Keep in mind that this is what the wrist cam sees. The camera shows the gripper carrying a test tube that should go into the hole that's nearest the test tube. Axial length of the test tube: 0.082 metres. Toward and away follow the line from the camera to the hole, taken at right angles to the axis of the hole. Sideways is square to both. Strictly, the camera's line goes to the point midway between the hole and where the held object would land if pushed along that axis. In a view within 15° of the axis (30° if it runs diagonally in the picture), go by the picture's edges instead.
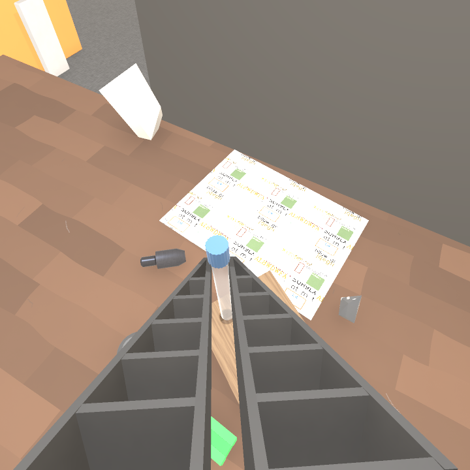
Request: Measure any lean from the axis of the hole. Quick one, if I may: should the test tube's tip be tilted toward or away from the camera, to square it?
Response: Away
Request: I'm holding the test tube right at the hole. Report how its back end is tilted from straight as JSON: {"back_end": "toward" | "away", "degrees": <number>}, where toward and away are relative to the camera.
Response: {"back_end": "away", "degrees": 4}
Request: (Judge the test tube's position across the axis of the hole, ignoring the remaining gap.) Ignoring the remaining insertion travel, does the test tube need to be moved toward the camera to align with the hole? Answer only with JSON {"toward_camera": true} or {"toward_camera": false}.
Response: {"toward_camera": false}
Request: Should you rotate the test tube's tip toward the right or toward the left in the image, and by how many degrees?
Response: Toward the right, 5°
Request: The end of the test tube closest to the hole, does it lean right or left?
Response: It leans left.
